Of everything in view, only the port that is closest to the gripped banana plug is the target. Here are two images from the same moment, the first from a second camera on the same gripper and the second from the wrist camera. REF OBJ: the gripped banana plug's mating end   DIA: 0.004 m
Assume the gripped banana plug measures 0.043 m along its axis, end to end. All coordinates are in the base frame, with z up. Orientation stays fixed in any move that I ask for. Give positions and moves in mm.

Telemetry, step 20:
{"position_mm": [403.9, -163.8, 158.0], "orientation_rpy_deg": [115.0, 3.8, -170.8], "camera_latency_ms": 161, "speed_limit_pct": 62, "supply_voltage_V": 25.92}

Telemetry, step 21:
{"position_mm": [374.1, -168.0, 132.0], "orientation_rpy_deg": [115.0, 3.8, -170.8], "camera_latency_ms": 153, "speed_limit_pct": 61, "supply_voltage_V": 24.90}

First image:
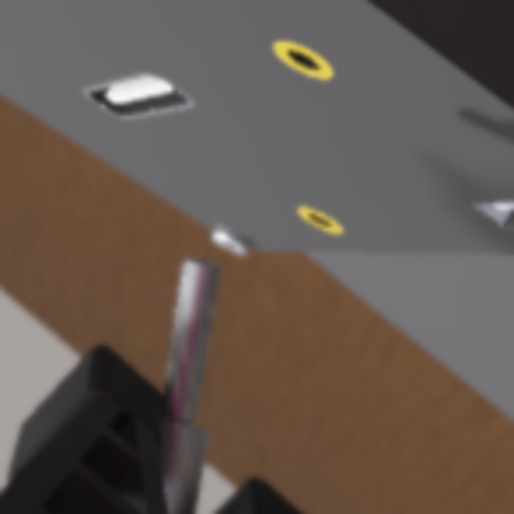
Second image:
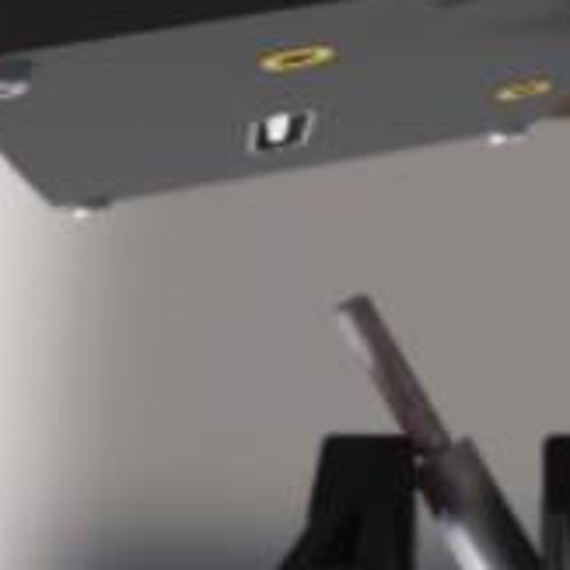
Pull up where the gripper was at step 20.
[403.9, -163.8, 158.0]
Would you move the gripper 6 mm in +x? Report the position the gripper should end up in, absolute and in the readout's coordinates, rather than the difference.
[380.1, -168.0, 132.0]
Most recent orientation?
[115.0, 3.8, -170.8]
